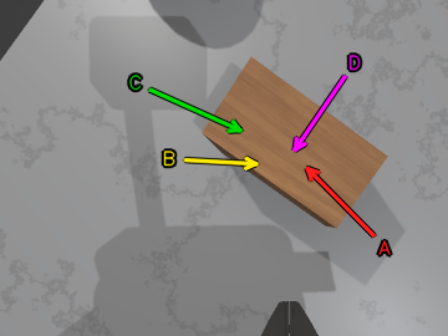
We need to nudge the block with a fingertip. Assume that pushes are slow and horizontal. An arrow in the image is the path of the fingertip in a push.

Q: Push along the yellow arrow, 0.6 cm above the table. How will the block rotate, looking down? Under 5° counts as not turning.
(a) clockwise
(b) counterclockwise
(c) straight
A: a
